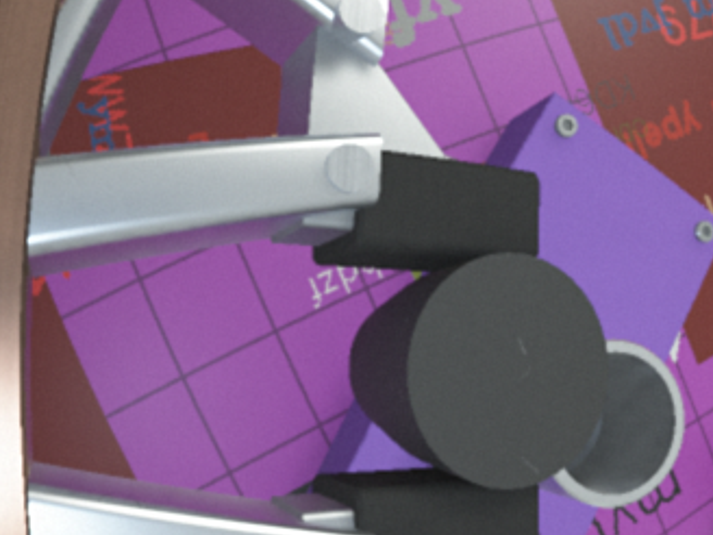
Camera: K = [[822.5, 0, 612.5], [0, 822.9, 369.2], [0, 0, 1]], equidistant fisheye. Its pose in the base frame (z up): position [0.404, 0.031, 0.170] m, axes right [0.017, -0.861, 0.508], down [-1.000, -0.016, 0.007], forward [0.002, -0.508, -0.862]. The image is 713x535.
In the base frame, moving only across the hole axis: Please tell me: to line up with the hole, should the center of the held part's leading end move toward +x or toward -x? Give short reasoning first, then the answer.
Move toward the bottom of the picture ≈ 5.0 mm, along [-1.00, 0.08, 0.00]
Move away from the viewer ≈ 35.0 mm, along [-0.08, -1.00, 0.00]
x: 5.0 × -1.0 + 35.0 × -0.08 = -7.8 mm
=> -x

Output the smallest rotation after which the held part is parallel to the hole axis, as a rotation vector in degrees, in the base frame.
[-8, 1, 0]

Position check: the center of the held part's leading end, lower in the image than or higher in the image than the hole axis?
higher

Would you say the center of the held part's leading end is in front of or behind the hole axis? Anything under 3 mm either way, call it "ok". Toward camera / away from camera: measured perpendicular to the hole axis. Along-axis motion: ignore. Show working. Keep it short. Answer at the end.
Leading end at (413, 366), hole at (616, 423)
Gap along the axis ≈ 10.7 mm
Pushed straight in, it lands at (389, 366)
Its miss has a component of 231.7 px toward the viewer
Scale that way ≈ 6.61 px/mm
Offset = 231.7 / 6.61 = 35.1 mm
=> in front

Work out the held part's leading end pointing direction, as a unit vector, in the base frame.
[0.01, 0.14, -0.99]

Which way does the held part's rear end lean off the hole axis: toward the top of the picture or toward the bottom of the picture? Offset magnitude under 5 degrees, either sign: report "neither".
neither

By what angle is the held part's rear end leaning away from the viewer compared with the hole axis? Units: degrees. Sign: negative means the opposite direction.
+8
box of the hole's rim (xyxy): [552, 352, 675, 495]
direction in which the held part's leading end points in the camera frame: [-0.63, -0.02, 0.78]
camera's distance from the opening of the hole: 12.2 cm
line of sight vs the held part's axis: 25 degrees
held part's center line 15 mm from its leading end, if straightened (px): (455, 366)
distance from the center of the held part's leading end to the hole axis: 35.4 mm
